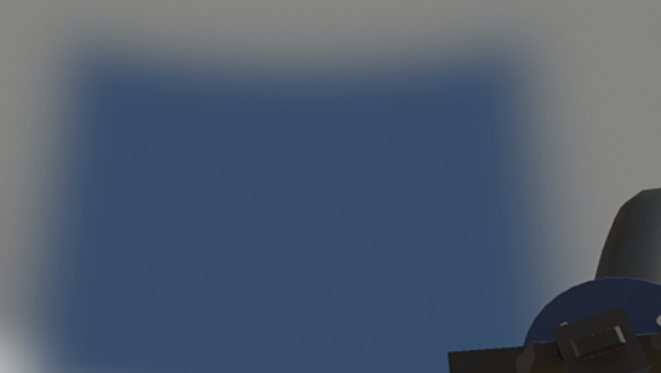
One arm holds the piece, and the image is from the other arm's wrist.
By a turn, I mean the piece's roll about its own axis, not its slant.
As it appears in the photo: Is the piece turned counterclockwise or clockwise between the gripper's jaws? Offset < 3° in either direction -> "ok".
Counterclockwise
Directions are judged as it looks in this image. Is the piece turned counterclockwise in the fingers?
Yes
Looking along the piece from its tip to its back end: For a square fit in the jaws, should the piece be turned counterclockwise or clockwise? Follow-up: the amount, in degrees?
Clockwise, 14°
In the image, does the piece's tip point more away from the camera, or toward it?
Toward
